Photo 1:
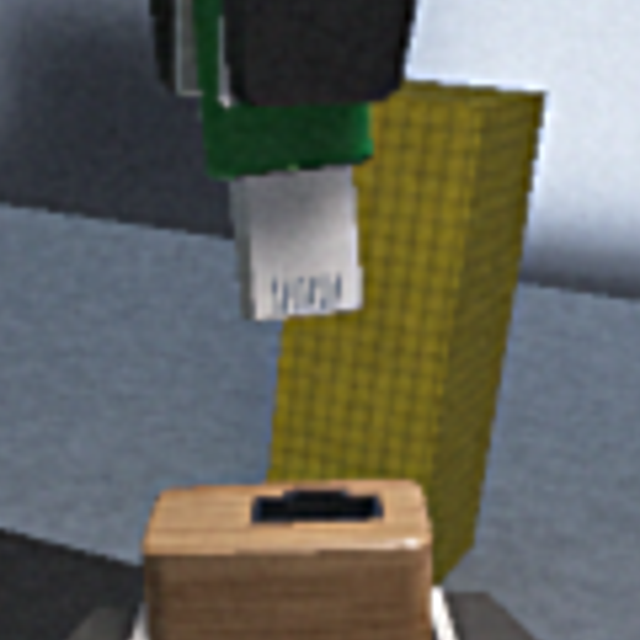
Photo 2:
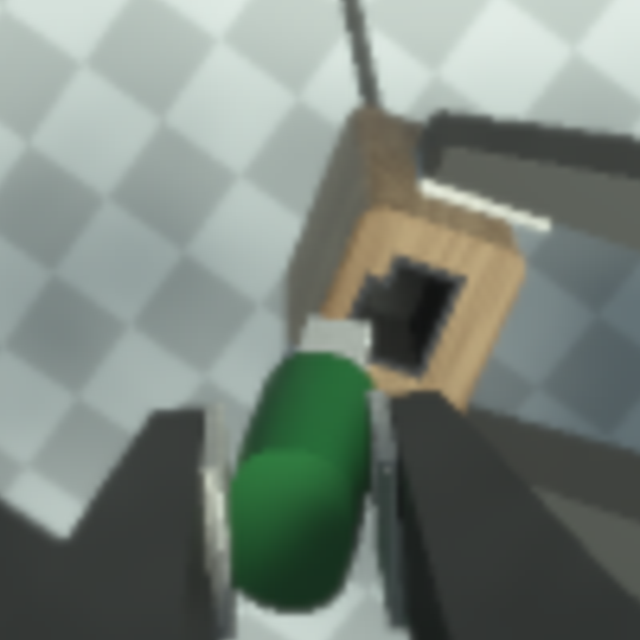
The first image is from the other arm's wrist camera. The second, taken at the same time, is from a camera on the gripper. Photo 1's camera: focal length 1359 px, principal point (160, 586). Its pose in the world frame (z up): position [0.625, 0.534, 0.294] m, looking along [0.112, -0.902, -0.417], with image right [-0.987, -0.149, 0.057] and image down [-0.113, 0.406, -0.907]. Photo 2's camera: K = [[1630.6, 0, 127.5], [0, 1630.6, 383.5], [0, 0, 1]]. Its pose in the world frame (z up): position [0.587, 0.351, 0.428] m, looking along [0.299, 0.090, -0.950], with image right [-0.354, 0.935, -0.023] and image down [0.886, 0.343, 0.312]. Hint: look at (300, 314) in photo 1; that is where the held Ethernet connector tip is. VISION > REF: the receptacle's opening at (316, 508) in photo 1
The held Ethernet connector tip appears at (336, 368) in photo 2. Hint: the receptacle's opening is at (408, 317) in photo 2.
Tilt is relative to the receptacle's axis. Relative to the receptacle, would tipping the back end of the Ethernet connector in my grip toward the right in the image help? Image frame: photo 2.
Yes
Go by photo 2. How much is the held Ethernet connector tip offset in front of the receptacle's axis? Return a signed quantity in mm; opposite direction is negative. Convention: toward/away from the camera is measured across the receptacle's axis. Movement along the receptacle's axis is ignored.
3.2
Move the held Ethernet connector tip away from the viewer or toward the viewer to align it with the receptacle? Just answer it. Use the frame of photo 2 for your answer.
away
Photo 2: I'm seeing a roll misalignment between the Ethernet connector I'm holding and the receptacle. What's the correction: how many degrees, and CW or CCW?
17° CW
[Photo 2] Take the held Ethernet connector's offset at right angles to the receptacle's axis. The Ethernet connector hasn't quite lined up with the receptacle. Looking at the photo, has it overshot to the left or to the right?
It has overshot to the left.
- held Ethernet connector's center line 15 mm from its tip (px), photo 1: (289, 171)
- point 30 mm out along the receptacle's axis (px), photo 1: (306, 223)
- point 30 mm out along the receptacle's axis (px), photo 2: (427, 431)
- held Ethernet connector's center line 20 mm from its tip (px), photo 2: (312, 452)
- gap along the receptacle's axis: 19.2 mm
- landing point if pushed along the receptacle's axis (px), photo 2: (332, 301)
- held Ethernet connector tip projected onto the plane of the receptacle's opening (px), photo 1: (306, 482)
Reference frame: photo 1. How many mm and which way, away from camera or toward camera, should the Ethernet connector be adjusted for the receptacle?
9.1 mm toward the camera.
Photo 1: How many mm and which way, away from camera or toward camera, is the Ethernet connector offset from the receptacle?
9.1 mm away from the camera.
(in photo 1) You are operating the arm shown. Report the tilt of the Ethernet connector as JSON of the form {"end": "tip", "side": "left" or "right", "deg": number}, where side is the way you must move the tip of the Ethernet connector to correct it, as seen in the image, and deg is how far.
{"end": "tip", "side": "left", "deg": 2}
